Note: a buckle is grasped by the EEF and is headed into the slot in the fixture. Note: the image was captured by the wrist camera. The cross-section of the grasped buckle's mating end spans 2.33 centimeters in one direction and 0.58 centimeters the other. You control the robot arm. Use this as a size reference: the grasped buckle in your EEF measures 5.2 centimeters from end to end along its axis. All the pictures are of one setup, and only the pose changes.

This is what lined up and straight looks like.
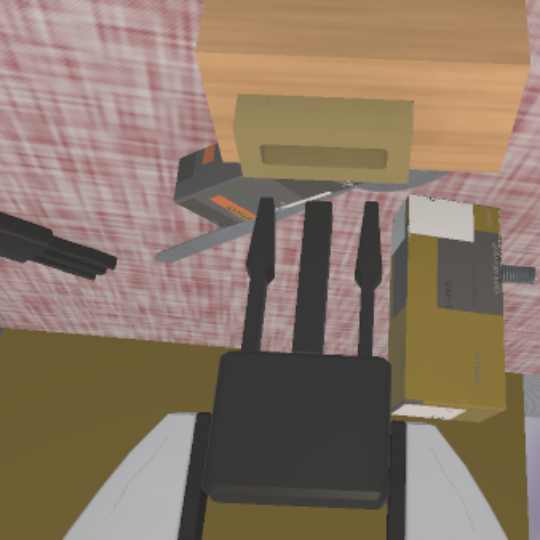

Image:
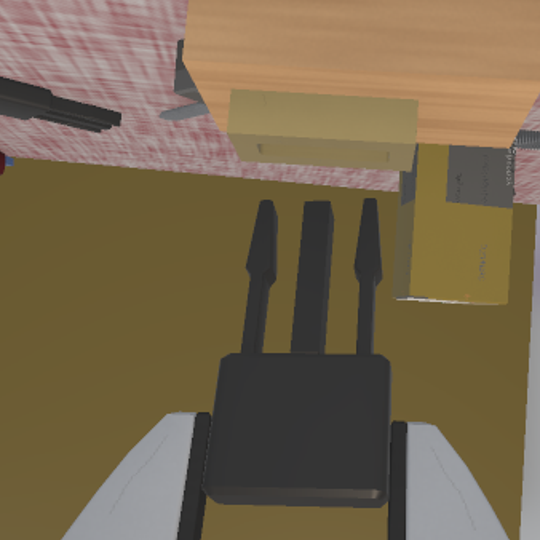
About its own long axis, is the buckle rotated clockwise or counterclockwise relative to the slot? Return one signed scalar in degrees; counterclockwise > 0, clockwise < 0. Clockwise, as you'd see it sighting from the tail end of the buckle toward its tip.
6
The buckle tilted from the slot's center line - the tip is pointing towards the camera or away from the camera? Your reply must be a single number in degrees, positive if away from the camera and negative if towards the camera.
19
